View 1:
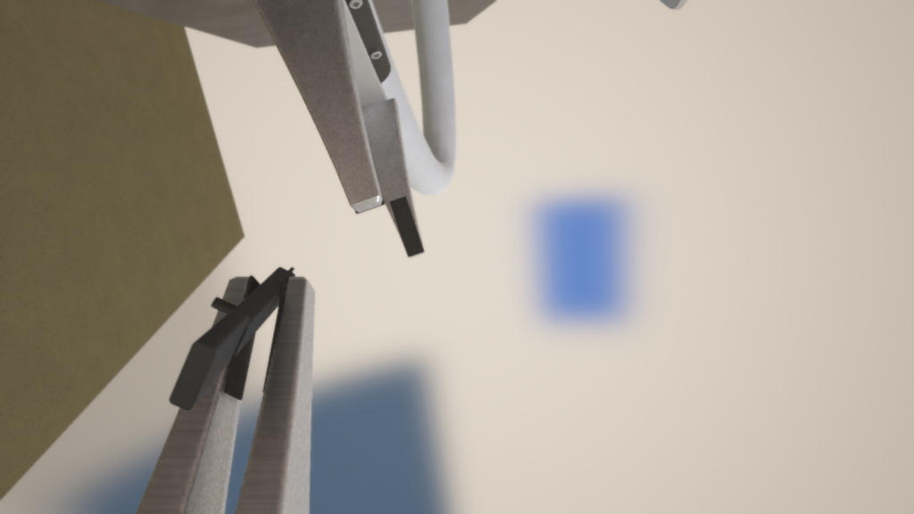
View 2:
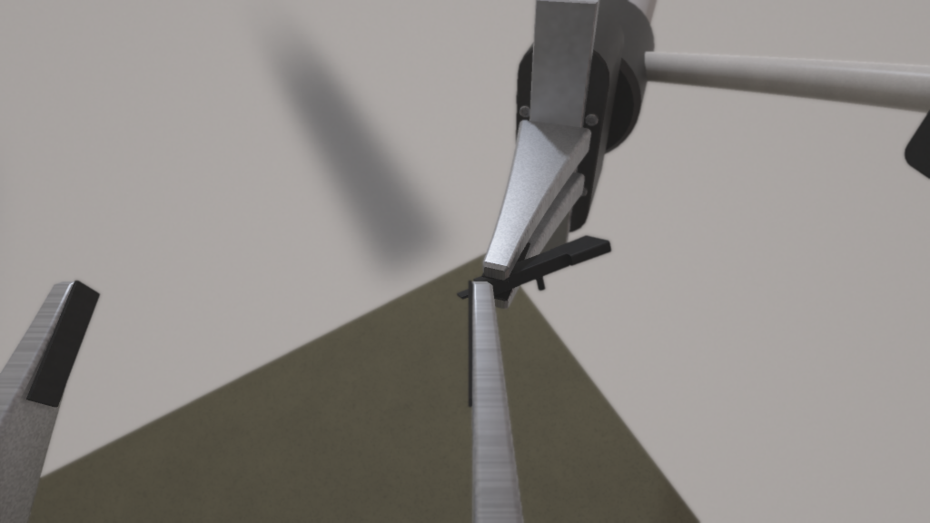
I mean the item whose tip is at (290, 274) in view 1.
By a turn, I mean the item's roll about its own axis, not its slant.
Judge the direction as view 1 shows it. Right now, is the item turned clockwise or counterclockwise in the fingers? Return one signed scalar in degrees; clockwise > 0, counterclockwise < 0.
+29
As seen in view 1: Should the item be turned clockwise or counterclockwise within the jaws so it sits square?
Counterclockwise
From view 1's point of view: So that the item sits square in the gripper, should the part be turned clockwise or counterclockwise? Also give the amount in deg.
29° counterclockwise
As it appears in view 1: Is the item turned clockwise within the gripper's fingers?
Yes
